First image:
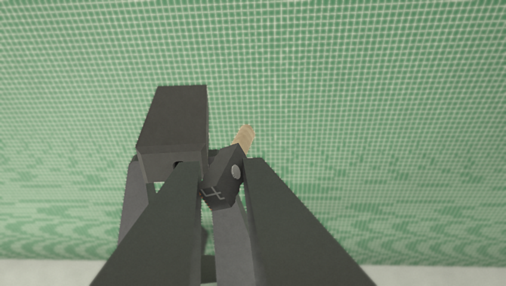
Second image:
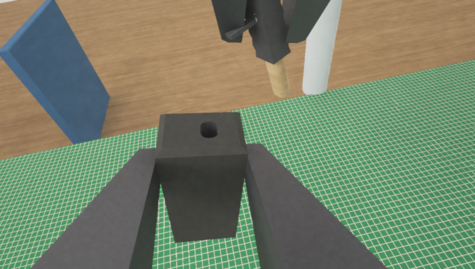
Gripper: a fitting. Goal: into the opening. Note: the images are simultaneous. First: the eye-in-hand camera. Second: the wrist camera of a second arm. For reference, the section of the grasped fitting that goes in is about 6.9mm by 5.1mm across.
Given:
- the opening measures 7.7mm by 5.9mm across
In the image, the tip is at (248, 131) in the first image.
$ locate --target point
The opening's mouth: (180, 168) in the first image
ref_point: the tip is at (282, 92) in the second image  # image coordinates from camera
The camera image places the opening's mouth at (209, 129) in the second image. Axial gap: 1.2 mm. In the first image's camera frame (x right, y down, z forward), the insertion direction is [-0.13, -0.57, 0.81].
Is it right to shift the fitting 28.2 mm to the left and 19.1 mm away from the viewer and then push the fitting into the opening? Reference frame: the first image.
No. Tilt the fitting's tail end 21 deg to the right, pivoting on its tip. Turn it 29 deg clockwise, as seen from its tail end. Then make that move, and slide it straight in.
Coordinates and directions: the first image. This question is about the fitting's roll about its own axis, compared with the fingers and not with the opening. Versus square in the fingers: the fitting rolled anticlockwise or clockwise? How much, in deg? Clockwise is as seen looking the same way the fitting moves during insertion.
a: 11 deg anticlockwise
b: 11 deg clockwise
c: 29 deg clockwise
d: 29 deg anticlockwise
d
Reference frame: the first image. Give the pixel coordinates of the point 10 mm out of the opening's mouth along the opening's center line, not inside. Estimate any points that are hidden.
(177, 184)
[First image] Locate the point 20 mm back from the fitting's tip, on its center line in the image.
(232, 161)
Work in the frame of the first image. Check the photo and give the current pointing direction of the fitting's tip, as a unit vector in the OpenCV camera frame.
[0.25, -0.55, 0.80]
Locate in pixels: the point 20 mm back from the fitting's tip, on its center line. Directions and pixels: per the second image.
(271, 47)
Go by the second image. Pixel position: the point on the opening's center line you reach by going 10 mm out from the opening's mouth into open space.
(208, 105)
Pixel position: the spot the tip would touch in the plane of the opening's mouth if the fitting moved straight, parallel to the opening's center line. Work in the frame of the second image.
(281, 95)
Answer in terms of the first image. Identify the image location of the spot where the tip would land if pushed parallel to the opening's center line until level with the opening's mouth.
(247, 129)
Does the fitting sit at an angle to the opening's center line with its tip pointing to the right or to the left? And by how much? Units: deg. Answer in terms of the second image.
right, 21 deg
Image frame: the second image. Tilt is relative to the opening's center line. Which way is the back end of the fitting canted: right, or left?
It's canted left.
